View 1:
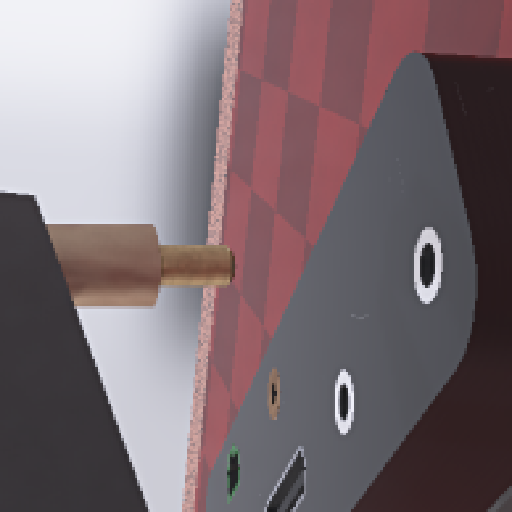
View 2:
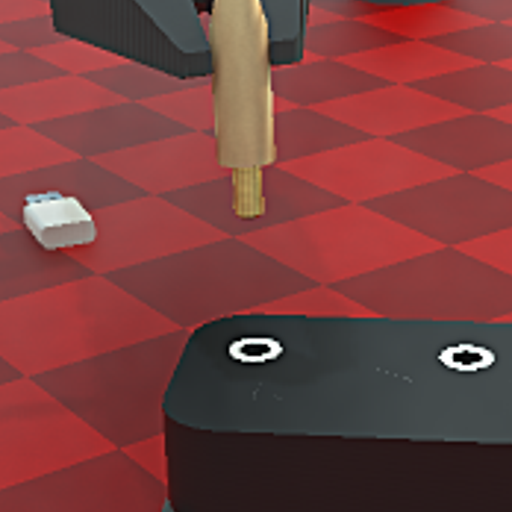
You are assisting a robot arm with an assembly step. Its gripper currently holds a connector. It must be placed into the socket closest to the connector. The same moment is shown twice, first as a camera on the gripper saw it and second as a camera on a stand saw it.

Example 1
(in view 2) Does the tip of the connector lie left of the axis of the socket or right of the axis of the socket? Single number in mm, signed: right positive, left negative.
0
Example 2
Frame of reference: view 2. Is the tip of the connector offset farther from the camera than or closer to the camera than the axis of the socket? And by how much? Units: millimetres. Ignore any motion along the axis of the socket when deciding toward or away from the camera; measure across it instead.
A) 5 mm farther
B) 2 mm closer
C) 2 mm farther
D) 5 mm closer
C
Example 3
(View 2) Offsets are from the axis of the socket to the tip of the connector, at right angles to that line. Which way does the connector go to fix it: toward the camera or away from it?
Toward the camera, 2 mm.
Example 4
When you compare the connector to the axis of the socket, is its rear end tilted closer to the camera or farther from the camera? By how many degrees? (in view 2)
farther, 6°
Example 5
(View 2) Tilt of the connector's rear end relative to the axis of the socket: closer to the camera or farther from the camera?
farther
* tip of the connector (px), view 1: (231, 265)
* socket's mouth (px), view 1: (427, 265)
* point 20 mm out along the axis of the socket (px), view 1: (284, 256)
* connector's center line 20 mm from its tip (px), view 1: (85, 265)
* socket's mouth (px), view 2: (255, 349)
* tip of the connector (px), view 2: (249, 216)
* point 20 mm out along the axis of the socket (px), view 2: (251, 257)
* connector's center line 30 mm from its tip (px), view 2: (240, 61)
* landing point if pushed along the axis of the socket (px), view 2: (254, 344)
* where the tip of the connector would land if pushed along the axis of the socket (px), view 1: (432, 277)
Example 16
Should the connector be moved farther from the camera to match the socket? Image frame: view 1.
Yes
